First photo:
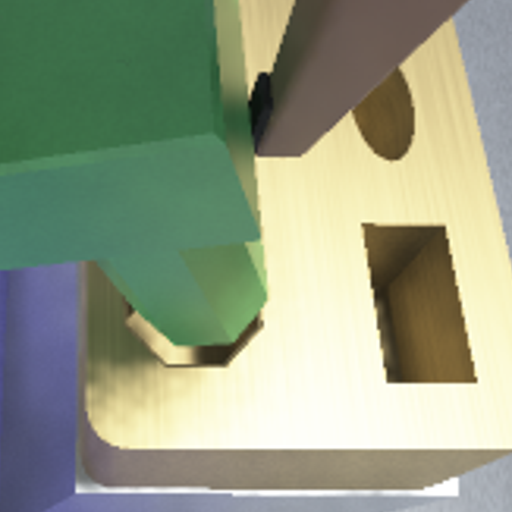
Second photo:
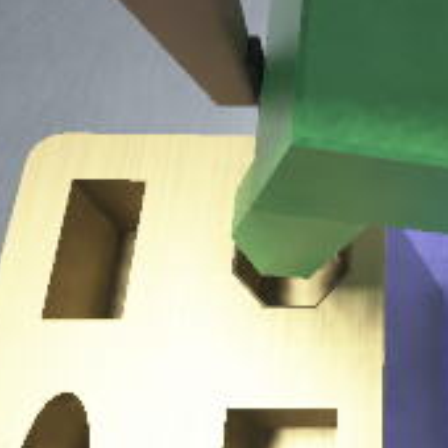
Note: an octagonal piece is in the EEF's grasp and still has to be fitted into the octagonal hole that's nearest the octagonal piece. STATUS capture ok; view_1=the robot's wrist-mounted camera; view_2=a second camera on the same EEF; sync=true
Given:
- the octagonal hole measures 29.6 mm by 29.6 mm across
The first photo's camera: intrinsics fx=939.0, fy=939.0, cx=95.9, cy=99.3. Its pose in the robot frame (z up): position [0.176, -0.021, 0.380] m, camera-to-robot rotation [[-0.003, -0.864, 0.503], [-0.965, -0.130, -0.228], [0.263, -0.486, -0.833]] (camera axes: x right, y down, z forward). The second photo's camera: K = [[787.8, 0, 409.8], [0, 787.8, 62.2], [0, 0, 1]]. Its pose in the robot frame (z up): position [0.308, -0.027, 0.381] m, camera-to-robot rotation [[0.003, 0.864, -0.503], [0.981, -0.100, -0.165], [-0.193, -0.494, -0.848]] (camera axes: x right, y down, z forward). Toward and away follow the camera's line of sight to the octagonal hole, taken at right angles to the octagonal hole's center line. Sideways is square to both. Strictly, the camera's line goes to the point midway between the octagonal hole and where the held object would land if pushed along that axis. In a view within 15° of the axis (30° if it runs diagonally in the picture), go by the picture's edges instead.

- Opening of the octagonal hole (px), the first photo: [192, 298]
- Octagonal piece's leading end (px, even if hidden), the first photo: [201, 282]
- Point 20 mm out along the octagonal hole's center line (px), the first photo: [204, 267]
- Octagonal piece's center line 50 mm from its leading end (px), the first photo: [142, 181]
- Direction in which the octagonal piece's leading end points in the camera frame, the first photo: [0.29, 0.50, 0.82]
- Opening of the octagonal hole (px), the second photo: [293, 248]
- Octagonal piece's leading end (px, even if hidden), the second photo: [288, 221]
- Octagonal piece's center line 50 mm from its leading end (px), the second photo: [347, 149]
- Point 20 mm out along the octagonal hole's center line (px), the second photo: [286, 223]
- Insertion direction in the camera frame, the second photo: [-0.04, 0.50, 0.86]
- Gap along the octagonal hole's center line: 16.1 mm
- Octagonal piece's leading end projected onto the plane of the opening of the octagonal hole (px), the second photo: [294, 241]
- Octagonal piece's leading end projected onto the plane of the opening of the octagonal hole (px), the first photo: [192, 305]
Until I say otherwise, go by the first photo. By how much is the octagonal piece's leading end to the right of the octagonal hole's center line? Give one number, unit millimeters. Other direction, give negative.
+0.6
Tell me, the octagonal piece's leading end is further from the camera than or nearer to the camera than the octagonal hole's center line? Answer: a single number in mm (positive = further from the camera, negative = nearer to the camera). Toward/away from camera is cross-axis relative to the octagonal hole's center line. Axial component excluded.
-1.6
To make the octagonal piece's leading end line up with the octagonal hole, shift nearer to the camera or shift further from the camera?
Further
